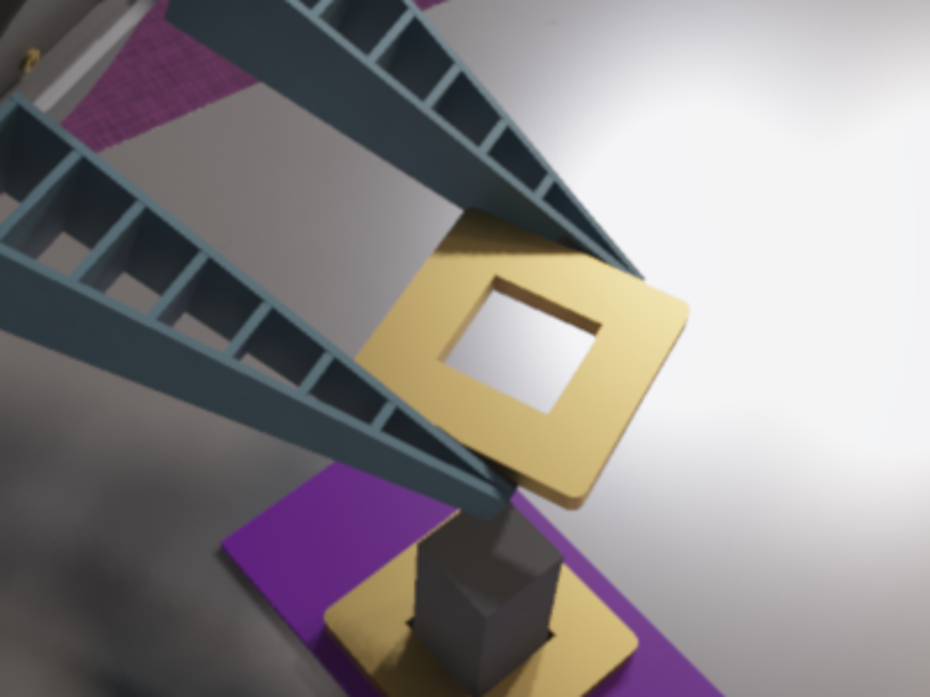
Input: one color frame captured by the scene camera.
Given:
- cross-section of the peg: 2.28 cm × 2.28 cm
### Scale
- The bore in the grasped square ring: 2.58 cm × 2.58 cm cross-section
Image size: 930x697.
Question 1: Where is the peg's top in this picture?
[490, 549]
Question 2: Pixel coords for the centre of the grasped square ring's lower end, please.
[518, 358]
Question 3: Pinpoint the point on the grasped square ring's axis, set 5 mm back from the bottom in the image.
[520, 344]
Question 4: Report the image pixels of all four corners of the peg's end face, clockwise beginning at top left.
[416, 543], [494, 485], [564, 555], [486, 618]
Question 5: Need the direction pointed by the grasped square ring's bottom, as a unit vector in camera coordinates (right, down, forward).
[-0.02, 0.62, 0.78]
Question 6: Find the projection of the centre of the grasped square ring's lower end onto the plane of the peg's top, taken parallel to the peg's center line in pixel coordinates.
[506, 449]
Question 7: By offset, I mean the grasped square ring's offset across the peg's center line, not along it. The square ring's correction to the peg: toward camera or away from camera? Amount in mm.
Toward camera, 25.8 mm.
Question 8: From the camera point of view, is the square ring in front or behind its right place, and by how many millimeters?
Behind, 25.8 mm
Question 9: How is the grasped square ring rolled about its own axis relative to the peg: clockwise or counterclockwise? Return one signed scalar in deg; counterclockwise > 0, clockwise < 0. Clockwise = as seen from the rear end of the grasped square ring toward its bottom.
20
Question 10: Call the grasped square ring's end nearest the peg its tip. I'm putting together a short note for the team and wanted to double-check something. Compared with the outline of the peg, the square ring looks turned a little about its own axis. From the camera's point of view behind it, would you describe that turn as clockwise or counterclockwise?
Counterclockwise
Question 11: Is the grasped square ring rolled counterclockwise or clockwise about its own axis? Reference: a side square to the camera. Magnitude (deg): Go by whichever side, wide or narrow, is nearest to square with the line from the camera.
Clockwise, 22°
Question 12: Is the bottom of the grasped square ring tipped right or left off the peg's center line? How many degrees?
0°
